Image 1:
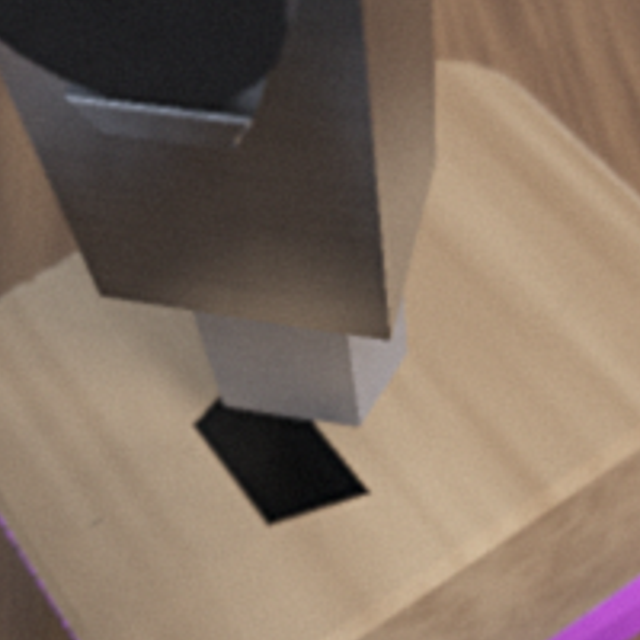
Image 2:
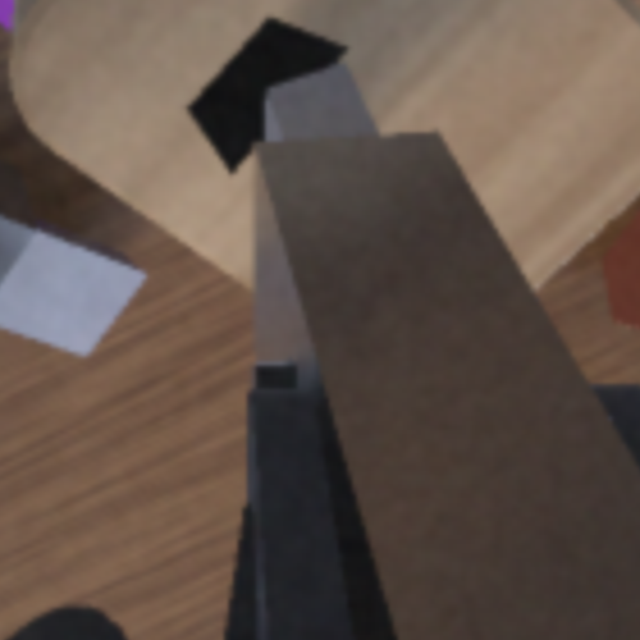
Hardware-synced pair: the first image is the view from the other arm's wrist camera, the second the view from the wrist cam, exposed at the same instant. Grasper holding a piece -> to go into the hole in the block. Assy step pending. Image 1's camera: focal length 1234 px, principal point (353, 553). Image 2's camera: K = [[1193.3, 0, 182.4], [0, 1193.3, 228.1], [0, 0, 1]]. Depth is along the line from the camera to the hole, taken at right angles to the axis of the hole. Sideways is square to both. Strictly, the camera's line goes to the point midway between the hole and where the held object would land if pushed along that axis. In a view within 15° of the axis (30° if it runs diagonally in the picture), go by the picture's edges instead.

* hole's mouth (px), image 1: (271, 447)
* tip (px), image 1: (303, 380)
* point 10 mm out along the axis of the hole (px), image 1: (252, 387)
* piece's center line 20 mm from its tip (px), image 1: (271, 232)
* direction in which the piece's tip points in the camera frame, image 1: [0.07, 0.39, 0.92]
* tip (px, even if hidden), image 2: (302, 138)
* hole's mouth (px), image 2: (258, 88)
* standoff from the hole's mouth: 6.5 mm
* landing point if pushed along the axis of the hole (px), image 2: (290, 112)
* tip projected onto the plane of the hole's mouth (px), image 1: (312, 419)
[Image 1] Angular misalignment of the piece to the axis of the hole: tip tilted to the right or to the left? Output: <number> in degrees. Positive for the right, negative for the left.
-1
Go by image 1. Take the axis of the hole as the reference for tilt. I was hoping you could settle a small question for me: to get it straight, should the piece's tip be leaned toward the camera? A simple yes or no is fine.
Yes
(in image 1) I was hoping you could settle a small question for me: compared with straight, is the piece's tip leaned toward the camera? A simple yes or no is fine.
No
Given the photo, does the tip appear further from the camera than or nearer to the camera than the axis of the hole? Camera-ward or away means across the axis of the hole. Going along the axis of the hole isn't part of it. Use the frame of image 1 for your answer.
further
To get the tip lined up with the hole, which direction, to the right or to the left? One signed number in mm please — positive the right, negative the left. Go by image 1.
-4.2
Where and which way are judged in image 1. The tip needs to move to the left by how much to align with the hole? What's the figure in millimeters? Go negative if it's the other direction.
4.2
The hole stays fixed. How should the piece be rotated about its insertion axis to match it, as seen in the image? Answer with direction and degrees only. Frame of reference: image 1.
clockwise 43 degrees
